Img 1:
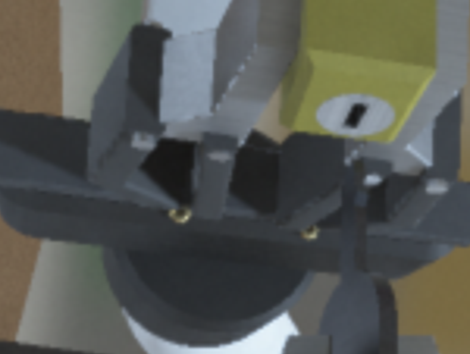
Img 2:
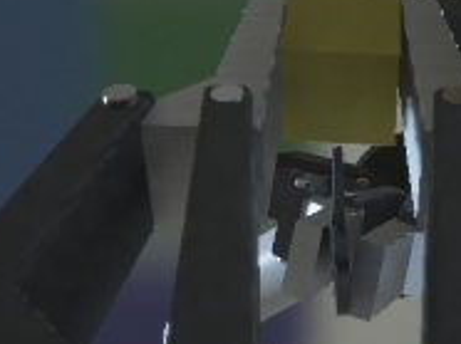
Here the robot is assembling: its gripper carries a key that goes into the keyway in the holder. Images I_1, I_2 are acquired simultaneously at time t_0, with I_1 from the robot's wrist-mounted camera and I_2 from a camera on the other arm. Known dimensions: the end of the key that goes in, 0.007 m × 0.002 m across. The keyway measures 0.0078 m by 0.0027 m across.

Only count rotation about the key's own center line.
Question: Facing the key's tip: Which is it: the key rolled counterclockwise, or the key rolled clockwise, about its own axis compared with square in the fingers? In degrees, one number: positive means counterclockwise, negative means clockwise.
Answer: 24
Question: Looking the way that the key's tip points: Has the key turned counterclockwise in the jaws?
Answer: no
